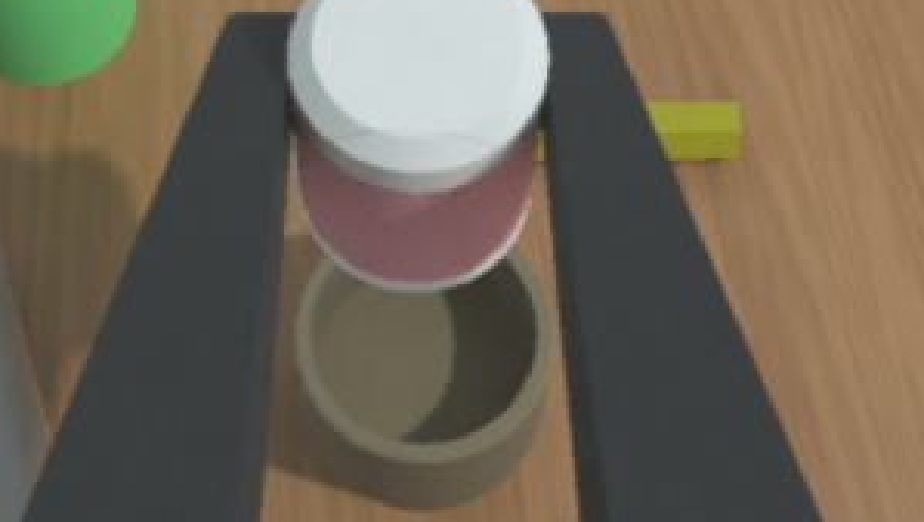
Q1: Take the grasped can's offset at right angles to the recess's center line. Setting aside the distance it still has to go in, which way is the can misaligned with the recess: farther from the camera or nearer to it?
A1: Nearer
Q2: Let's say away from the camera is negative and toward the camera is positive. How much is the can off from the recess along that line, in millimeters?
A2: +1 mm
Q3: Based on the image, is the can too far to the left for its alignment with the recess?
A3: Yes
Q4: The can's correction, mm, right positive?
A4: 1 mm
